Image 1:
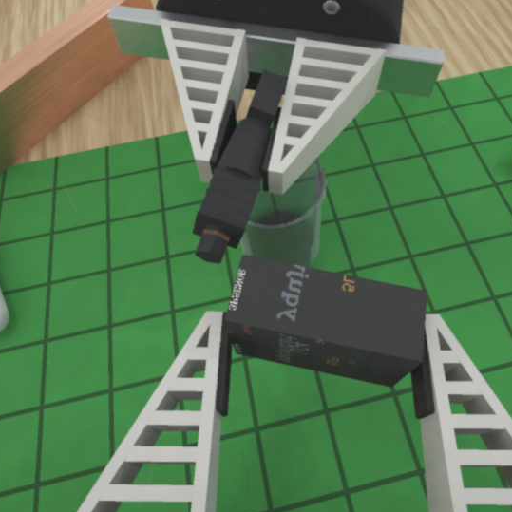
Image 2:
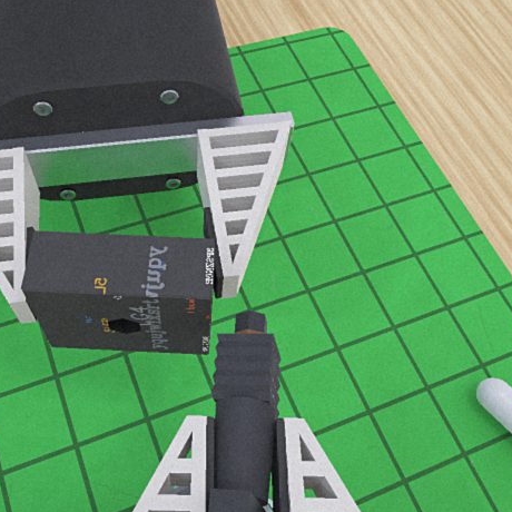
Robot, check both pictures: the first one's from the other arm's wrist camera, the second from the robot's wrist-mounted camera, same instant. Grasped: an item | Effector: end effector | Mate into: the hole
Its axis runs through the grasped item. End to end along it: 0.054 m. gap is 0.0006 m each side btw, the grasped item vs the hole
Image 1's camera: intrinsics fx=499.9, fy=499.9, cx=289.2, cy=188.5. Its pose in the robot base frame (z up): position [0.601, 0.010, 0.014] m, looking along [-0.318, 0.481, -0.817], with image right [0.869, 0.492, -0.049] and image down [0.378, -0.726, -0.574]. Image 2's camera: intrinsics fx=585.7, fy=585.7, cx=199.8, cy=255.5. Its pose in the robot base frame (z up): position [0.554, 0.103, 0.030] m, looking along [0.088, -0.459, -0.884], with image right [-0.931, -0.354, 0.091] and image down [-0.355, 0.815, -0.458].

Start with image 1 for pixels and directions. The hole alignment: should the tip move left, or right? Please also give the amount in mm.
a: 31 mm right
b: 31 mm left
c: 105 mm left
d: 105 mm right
a
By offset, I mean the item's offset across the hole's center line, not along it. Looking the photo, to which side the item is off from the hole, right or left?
Left
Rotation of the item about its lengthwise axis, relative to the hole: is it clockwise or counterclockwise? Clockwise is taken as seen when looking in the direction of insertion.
Counterclockwise
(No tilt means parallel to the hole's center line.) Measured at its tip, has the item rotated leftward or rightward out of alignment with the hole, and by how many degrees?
Leftward, 3°
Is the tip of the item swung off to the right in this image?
No.
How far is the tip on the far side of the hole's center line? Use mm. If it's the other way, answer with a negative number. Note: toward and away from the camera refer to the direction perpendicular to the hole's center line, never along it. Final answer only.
-6
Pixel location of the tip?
[208, 257]
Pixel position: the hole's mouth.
[326, 294]
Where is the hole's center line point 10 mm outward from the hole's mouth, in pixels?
[332, 259]
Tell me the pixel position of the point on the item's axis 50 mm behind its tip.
[264, 106]
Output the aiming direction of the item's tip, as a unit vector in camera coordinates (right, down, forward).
[-0.25, 0.83, -0.49]
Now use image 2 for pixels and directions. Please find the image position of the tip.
[251, 317]
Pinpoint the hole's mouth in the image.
[124, 326]
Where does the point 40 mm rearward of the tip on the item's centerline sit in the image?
[240, 500]
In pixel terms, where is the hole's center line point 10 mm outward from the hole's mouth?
[119, 364]
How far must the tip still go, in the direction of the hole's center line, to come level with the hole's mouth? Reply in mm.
0 mm
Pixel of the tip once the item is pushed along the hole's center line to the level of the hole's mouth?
[251, 316]
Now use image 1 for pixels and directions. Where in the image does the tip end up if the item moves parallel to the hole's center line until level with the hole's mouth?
[207, 258]
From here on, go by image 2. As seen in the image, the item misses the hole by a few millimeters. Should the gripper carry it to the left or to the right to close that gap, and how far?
To the left, 30 mm
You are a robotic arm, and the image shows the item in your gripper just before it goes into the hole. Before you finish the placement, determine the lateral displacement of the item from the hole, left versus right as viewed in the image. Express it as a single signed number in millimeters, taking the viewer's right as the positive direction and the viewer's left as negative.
+30 mm
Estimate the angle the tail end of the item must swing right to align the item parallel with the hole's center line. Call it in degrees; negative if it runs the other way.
3
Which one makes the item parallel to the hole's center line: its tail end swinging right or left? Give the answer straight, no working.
Right
